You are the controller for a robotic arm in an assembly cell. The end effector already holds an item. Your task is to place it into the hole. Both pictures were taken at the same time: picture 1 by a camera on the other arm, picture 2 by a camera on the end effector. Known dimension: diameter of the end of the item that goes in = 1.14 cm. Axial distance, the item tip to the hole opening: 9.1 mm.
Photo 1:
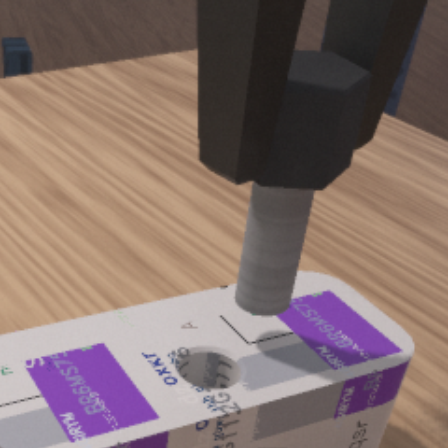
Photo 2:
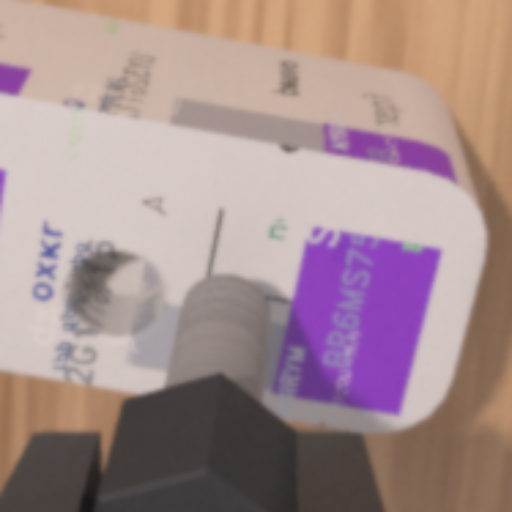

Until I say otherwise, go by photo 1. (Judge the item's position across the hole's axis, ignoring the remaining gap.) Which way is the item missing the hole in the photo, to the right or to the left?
It's missing it to the right.
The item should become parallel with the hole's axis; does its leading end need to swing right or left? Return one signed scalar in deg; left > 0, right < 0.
1
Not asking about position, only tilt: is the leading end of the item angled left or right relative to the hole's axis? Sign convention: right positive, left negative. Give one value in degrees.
1
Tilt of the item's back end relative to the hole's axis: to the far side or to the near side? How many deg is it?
near side, 2 deg
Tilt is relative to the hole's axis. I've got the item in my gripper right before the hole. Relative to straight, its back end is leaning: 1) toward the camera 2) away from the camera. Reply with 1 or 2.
1
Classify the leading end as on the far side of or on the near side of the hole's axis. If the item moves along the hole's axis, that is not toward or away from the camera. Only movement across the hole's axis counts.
far side
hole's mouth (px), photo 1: (210, 366)
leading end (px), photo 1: (262, 300)
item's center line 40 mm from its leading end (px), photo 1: (299, 101)
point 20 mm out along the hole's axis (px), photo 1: (224, 280)
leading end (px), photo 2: (226, 313)
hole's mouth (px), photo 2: (115, 297)
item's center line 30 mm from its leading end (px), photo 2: (202, 463)
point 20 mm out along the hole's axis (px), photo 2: (95, 381)
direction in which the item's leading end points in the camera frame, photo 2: [0.05, -0.31, 0.95]
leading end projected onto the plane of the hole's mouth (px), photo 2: (229, 278)
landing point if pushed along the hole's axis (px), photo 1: (254, 336)
